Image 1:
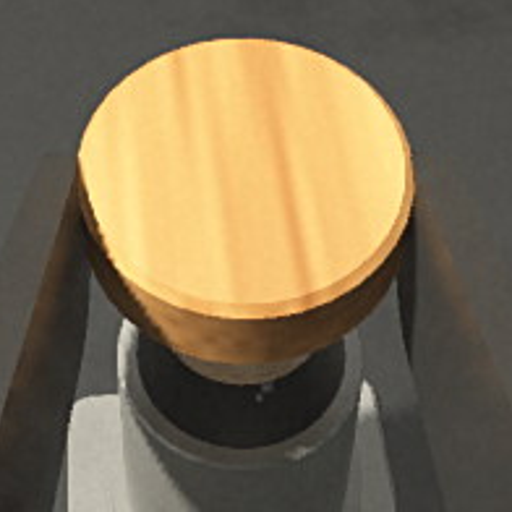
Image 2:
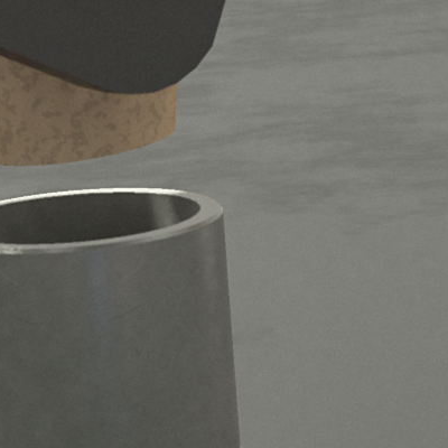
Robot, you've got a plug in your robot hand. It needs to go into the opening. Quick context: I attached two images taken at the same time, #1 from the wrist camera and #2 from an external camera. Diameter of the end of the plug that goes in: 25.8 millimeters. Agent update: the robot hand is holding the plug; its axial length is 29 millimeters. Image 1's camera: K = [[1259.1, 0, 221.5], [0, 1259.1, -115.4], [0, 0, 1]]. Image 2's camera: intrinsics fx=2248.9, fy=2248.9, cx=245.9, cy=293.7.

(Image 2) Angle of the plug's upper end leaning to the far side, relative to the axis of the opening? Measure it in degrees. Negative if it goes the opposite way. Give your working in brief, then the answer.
If it were straight, the plug would be seen about 81° from end-on
It's seen about 79° from end-on
Its upper end leans 81 - 79 = 2° to the near side, so its bottom points to the far side
Answer: -2

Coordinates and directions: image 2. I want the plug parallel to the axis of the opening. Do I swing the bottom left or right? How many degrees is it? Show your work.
Bottom at (77, 141)
10 mm back along its center line: (63, 47)
If it were straight, that would be at (69, 46)
The difference has a component of 6.5 px left
At about 9.64 px/mm, that's 6.5 / 9.64 = 0.7 mm
Its upper end leans asin(0.7 / 10) = 4° that way, so its bottom points right
Answer: Left, 4°
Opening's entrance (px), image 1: (241, 348)
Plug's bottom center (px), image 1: (242, 303)
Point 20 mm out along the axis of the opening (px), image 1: (245, 249)
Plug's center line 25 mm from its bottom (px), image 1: (244, 181)
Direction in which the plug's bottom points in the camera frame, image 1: [0.00, 0.75, 0.66]
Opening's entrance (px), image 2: (76, 216)
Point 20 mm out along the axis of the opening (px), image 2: (59, 27)
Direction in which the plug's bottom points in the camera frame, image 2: [0.13, 0.95, 0.27]
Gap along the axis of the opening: 7.9 mm
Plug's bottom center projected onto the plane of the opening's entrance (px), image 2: (84, 215)
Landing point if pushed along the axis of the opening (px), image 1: (240, 341)

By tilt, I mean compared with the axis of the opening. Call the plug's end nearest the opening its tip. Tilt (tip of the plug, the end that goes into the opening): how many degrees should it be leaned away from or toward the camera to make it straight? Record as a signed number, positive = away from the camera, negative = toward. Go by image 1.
-4°

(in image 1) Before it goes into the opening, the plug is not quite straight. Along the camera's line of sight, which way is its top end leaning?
Toward the camera

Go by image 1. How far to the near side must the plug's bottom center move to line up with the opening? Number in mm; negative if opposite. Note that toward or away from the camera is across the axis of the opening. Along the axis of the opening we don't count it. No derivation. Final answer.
1.0

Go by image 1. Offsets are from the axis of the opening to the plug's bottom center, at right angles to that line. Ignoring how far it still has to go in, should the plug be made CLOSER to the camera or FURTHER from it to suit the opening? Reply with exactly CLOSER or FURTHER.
CLOSER
